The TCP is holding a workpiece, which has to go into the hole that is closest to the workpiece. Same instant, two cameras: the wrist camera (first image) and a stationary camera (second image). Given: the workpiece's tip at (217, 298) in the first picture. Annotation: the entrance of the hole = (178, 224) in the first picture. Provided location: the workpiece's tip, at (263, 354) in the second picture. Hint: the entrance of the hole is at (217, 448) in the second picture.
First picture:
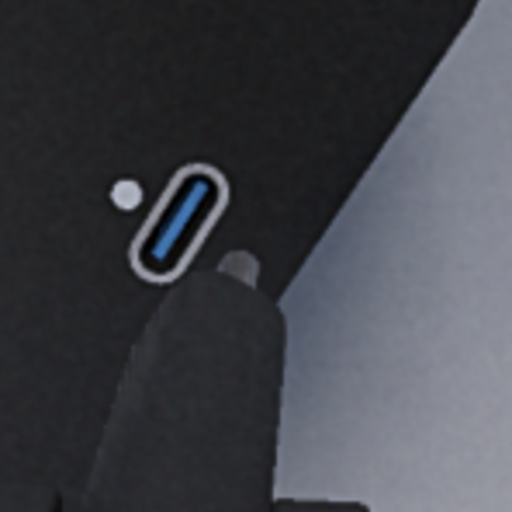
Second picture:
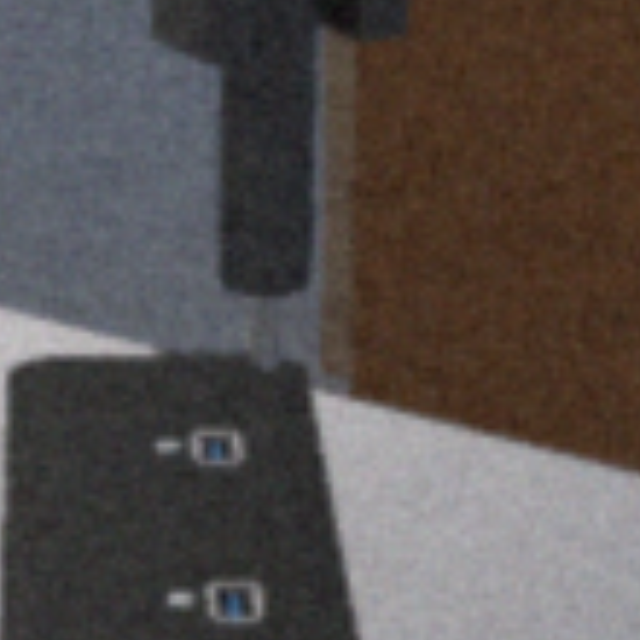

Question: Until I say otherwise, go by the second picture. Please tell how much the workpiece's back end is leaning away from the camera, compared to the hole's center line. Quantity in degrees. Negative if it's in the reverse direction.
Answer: -3
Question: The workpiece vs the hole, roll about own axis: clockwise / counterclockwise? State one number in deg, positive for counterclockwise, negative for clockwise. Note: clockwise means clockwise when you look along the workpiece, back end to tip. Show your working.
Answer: Across its tip, its midline runs from (249, 354) to (277, 354)
Matched to the hole, that would run from (249, 354) to (277, 354)
So it's rolled about 0°
Answer: 0
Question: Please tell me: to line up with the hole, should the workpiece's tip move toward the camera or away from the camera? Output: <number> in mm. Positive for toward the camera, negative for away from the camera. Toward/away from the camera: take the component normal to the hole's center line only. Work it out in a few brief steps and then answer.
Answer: The second picture: tip at (263, 354), hole at (217, 448)
The first picture: tip at (217, 298), hole at (178, 224)
Let g be the gap along the axis, d the offset away from the second picture's camera, and s the offset to the right in the second picture
s ≈ 4.1 mm
In the second picture it looks 8.2 mm out along the axis: 0.96 g + 0.29 d = 8.2
In the first picture it looks 4.1 mm out along the axis: 0.33 g - 0.9 d + 0.29 s = 4.1
Solving: g = 8.6 mm, d = -0.1 mm
Answer: -0.1
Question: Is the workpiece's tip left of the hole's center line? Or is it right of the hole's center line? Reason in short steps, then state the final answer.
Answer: Tip at (263, 354), hole at (217, 448)
Gap along the axis ≈ 8.6 mm
Pushed straight in, it lands at (263, 448)
Its miss has a component of 46.1 px right
Scale that way ≈ 11.3 px/mm
Offset = 46.1 / 11.3 = 4.1 mm
Answer: Right
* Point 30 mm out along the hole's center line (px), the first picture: (127, 409)
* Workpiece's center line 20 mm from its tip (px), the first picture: (185, 454)
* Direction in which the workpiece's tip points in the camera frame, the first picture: [-0.02, -0.43, 0.90]
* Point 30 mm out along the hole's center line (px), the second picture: (217, 112)
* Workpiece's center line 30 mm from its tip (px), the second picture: (268, 18)
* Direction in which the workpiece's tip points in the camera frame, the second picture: [-0.01, 0.90, 0.44]
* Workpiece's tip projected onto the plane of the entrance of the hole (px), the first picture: (224, 255)
